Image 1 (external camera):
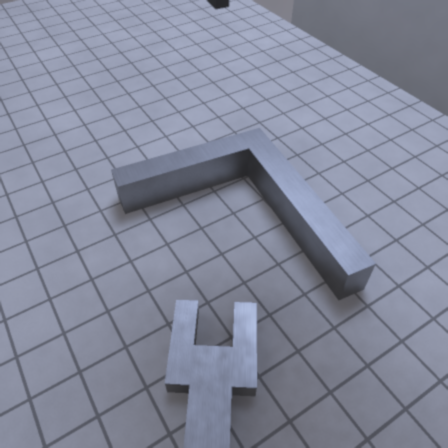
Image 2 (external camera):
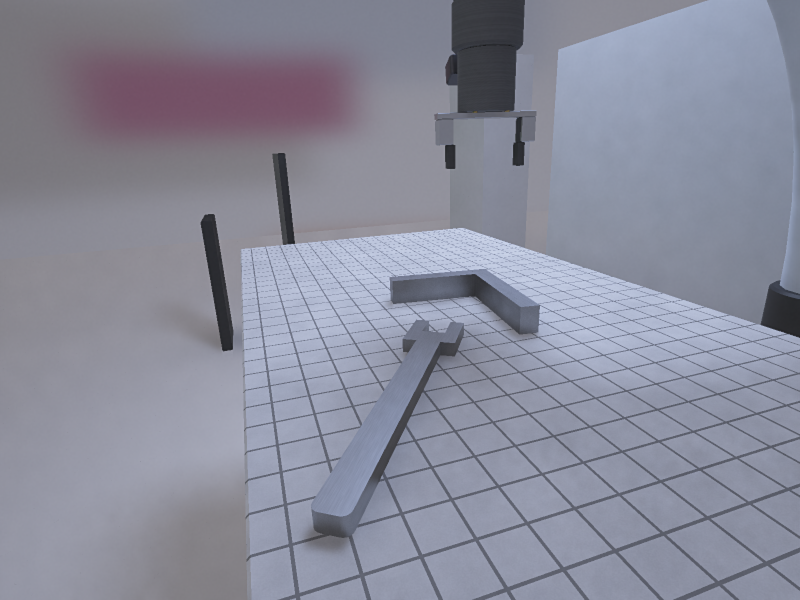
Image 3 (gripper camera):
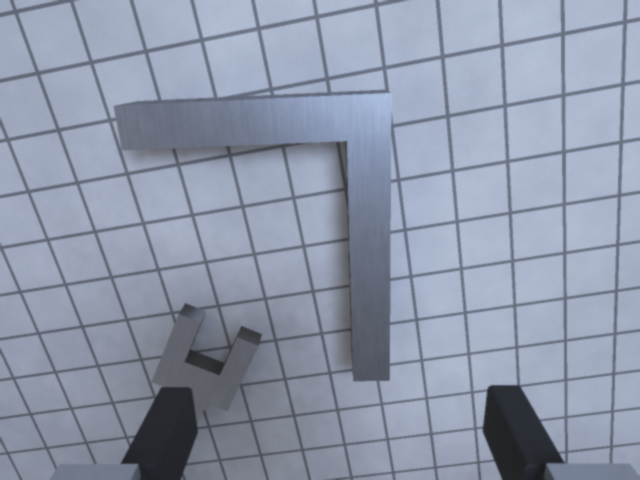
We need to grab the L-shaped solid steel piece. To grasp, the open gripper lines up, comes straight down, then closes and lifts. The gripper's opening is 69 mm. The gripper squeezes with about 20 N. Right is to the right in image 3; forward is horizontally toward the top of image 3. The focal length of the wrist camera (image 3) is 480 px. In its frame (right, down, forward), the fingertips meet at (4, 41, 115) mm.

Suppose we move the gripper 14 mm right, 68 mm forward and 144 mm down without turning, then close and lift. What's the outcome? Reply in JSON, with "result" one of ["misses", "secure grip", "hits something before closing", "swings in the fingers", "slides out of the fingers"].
{"result": "hits something before closing"}

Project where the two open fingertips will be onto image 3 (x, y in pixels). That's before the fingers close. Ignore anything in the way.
(293, 87) and (440, 83)

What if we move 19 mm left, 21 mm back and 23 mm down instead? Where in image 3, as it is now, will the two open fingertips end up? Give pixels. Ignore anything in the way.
(159, 415) and (388, 414)

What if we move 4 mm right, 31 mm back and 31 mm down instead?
(242, 423) and (457, 422)
